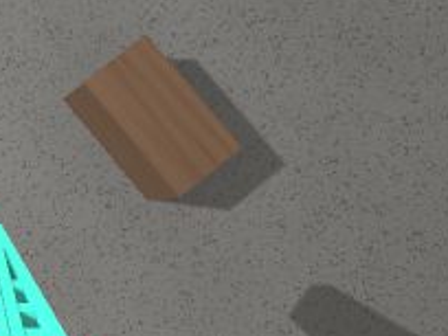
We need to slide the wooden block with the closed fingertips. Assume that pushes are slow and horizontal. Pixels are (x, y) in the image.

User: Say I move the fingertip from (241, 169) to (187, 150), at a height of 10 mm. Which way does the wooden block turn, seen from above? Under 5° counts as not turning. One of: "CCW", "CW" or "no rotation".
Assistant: no rotation
